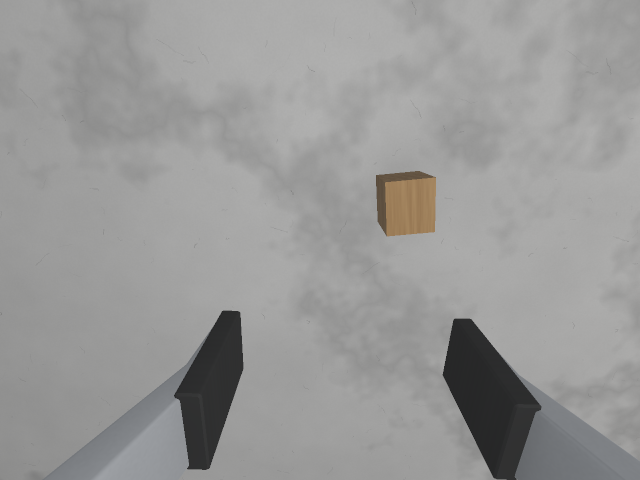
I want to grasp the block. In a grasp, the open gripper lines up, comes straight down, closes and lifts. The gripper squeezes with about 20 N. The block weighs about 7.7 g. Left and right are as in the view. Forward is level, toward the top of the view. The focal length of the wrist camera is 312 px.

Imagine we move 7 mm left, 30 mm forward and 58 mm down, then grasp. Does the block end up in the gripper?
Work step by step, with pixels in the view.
Open fingertips: (251, 214) and (395, 219)
Their height above the table: 9 mm
Way in: a finger hits the block at (419, 204).
Answer: No

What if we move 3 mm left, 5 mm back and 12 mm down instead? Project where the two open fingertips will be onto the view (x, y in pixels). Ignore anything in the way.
(243, 331) and (426, 337)

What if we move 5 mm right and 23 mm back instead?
(261, 394) and (453, 400)
